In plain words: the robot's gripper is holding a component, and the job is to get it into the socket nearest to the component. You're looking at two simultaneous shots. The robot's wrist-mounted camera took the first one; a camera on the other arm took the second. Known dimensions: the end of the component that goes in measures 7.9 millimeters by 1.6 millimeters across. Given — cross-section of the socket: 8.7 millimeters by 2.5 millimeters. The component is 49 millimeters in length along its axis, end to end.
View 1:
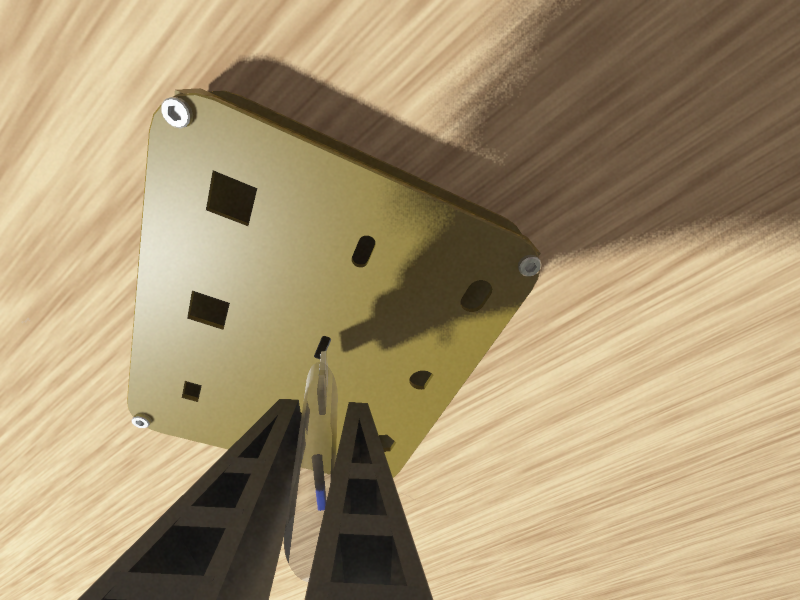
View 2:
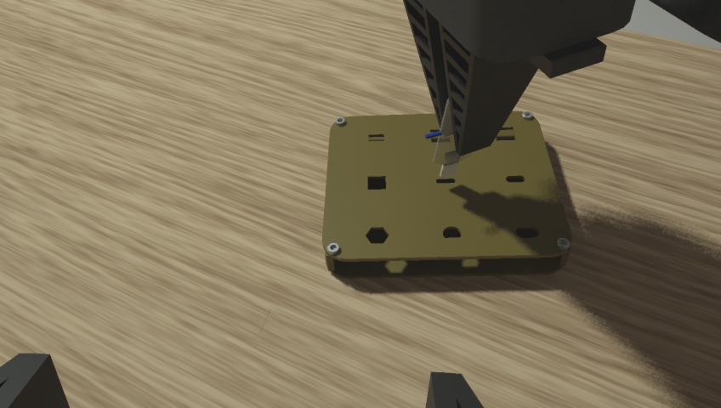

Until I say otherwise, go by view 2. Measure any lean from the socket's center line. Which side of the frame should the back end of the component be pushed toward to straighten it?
Left
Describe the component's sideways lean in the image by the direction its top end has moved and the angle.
Right, 7°
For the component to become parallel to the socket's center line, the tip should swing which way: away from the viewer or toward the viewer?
Toward
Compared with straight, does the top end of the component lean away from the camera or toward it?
toward
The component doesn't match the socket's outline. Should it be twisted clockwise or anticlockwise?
clockwise
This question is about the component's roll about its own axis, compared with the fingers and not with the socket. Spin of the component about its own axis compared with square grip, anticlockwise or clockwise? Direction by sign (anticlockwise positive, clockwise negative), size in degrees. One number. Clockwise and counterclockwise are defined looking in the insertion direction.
0
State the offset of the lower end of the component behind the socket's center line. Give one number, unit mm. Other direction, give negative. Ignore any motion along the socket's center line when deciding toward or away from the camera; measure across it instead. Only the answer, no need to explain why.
-1.6
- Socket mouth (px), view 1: (322, 347)
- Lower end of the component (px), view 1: (324, 362)
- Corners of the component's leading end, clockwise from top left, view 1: (320, 350), (326, 350), (328, 373), (322, 373)
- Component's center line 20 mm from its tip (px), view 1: (320, 414)
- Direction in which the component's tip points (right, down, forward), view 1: [-0.13, -0.46, 0.88]
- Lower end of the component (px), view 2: (447, 174)
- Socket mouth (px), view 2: (445, 180)
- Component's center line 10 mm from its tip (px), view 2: (451, 161)
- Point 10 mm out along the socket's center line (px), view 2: (446, 166)
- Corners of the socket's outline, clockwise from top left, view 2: (436, 179), (454, 178), (454, 182), (436, 183)
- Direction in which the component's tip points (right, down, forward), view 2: [-0.06, 0.60, 0.80]
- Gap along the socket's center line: 5.8 mm
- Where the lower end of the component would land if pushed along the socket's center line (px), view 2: (446, 183)
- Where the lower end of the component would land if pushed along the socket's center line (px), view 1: (328, 348)
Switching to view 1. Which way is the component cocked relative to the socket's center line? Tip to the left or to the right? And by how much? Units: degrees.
Left, 5 degrees
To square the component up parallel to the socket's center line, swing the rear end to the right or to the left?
Left
